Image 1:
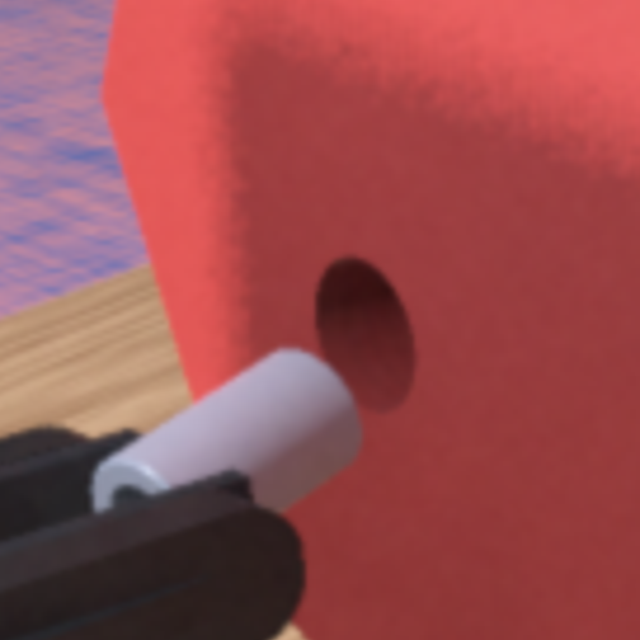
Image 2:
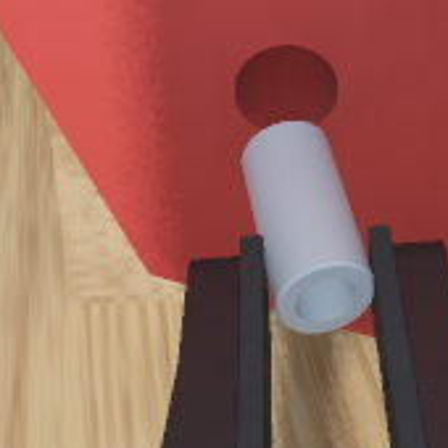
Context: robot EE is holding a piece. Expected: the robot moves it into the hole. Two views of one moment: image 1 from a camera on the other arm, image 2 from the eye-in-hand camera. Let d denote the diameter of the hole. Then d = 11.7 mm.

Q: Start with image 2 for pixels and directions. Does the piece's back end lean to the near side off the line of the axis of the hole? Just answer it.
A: no
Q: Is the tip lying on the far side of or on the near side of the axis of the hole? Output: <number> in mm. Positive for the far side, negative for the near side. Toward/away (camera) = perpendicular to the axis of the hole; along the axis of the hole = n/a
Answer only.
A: 4.7
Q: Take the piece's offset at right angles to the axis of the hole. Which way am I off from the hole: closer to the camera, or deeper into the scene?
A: Deeper into the scene.
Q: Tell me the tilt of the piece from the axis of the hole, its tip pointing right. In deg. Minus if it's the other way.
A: -11
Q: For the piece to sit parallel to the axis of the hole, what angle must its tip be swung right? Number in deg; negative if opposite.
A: 11
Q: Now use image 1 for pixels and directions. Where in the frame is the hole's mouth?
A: (364, 335)
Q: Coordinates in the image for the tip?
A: (310, 410)
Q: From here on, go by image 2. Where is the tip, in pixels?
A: (285, 154)
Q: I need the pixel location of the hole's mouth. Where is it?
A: (286, 90)
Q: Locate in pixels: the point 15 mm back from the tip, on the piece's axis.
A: (318, 273)
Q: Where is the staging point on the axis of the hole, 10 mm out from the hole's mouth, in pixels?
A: (288, 148)
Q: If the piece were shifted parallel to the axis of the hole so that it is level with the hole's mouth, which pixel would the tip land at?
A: (284, 125)
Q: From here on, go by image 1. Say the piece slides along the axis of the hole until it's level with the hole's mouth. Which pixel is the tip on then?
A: (364, 393)
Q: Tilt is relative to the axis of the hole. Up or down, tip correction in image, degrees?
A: Down 13°
